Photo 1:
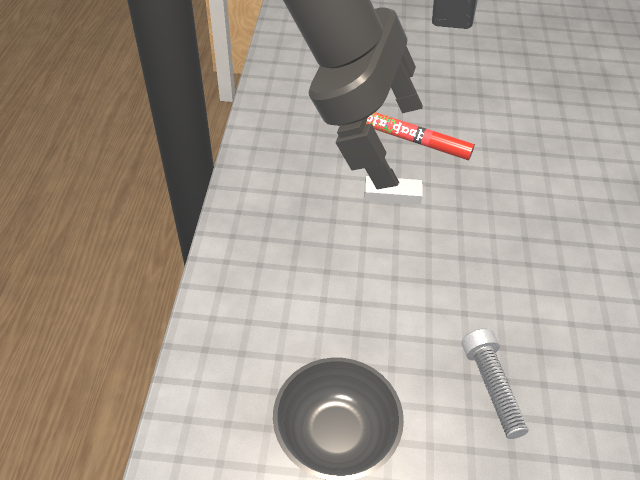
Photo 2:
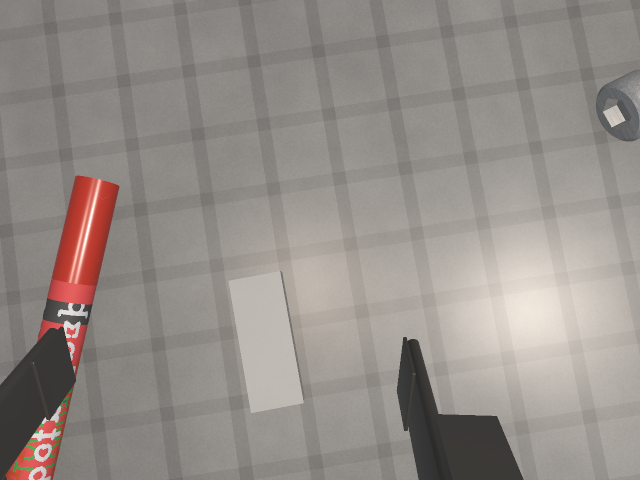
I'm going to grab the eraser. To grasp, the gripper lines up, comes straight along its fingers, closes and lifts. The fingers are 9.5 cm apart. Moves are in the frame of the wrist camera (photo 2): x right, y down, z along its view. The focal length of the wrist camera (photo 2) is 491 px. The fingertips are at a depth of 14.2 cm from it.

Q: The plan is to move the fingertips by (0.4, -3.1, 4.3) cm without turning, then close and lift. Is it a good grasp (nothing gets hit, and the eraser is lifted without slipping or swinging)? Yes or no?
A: No

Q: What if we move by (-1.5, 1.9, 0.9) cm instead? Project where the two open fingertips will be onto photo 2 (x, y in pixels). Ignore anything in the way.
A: (35, 410) and (344, 419)

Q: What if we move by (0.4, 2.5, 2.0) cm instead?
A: (113, 416) and (402, 425)

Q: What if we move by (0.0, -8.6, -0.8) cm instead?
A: (56, 46) and (404, 57)
